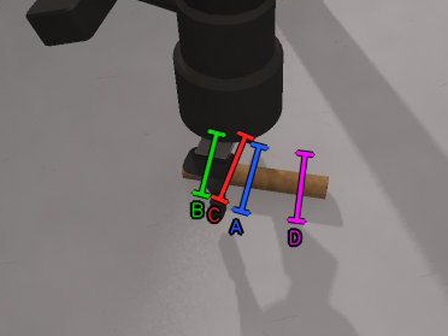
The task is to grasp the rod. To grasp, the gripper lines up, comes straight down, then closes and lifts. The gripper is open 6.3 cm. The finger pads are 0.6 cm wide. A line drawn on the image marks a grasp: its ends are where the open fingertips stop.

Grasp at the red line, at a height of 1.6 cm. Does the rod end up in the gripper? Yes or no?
No
